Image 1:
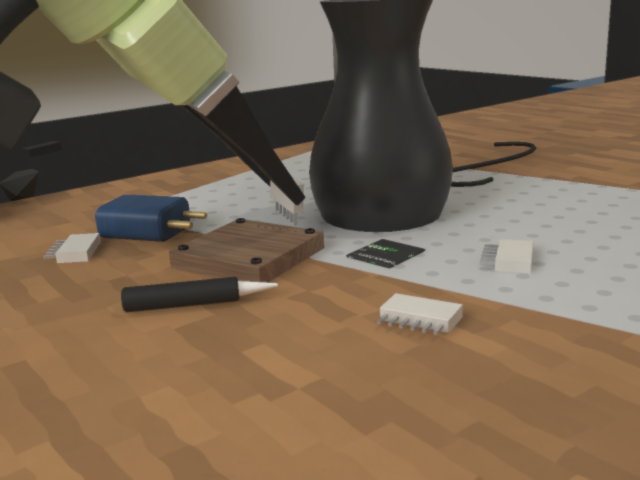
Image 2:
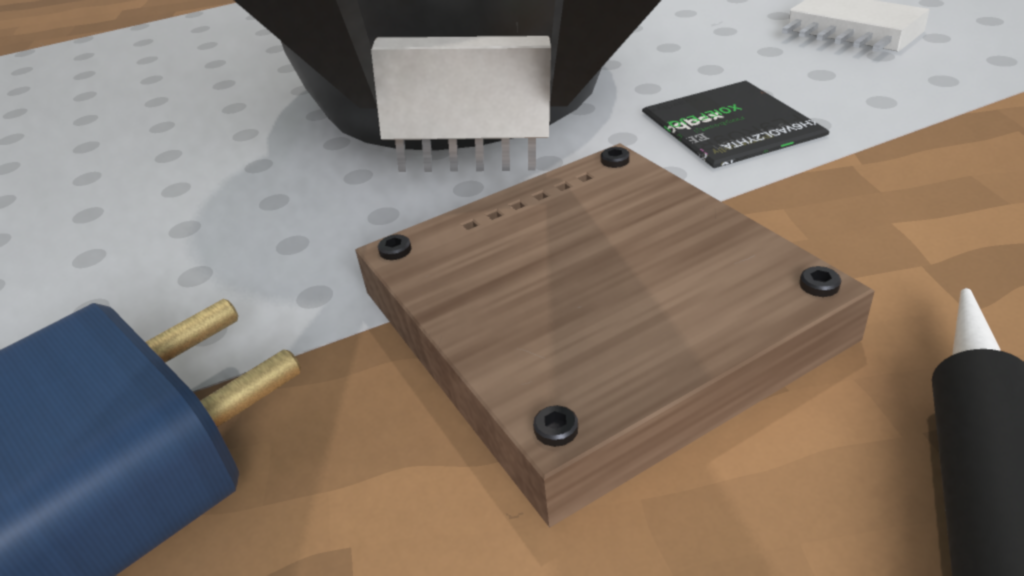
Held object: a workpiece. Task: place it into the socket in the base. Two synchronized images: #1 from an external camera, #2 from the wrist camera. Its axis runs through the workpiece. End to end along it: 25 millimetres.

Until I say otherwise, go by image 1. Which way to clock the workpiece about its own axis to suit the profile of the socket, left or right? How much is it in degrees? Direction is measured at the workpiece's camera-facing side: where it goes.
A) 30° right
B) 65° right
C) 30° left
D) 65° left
A

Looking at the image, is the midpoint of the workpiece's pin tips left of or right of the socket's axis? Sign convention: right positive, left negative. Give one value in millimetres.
+5

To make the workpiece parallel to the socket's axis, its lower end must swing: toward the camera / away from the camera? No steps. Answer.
Toward

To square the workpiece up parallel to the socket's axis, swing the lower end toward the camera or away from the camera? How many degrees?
Toward, 4°

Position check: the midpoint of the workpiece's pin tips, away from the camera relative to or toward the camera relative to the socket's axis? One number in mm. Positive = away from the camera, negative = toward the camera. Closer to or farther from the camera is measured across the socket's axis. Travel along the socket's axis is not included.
+15

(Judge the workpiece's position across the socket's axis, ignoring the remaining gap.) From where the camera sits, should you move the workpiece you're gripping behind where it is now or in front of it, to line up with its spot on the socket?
In front

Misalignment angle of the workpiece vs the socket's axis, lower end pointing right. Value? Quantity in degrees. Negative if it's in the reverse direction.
-5
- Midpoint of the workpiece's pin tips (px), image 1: (285, 217)
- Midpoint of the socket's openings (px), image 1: (277, 228)
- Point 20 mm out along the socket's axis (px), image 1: (275, 194)
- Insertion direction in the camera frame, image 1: [0.05, 0.94, 0.33]
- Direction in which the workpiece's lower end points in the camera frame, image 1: [-0.05, 0.92, 0.38]
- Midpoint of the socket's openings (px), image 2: (529, 199)
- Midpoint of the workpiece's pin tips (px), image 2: (467, 169)
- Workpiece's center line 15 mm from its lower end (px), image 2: (464, 96)
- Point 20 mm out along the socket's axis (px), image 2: (519, 99)
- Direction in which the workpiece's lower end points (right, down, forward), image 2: [0.01, 0.82, 0.58]
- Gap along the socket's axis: 1 mm
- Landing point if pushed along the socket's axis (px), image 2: (468, 176)
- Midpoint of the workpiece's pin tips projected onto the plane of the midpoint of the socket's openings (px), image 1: (285, 219)

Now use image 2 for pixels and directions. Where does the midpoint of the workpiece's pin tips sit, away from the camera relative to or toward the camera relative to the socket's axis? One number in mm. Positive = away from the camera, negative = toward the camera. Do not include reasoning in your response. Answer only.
+12
